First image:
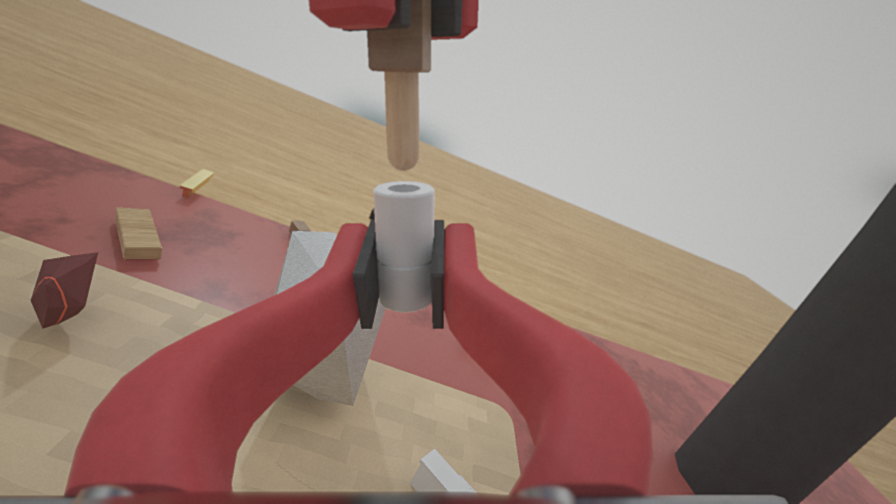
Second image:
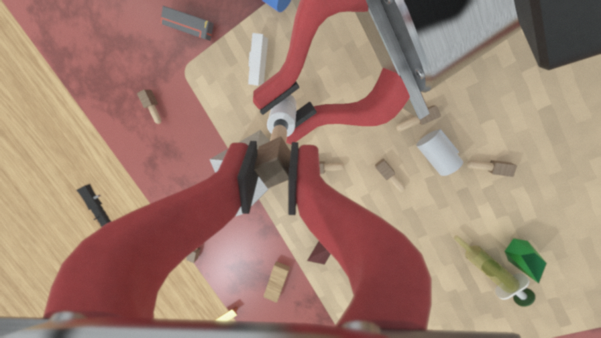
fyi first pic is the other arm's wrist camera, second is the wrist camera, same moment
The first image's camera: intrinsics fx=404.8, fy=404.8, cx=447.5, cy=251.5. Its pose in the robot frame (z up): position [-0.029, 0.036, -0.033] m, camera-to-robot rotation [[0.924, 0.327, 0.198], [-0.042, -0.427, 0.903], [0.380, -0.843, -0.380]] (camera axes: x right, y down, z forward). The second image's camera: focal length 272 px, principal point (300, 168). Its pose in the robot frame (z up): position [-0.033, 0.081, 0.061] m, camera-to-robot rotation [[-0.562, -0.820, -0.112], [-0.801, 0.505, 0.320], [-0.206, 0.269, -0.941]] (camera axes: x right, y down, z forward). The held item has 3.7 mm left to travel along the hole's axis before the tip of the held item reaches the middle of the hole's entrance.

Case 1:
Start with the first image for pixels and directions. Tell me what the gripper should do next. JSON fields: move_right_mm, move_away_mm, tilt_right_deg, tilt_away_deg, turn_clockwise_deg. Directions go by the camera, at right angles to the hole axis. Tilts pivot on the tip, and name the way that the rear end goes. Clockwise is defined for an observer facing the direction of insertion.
{"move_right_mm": 0.0, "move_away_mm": 0.0, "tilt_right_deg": 0, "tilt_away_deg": 0, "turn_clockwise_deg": 0}
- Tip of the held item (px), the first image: (403, 170)
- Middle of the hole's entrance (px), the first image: (404, 188)
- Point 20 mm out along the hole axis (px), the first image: (401, 83)
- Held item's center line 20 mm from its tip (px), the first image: (401, 62)
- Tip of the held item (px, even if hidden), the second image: (280, 129)
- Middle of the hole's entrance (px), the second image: (280, 125)
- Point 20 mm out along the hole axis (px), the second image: (277, 148)
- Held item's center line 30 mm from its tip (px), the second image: (273, 167)
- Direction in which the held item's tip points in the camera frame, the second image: [0.02, -0.56, 0.83]
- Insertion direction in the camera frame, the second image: [0.02, -0.56, 0.83]
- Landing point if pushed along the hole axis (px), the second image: (280, 125)
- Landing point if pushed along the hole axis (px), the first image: (404, 188)
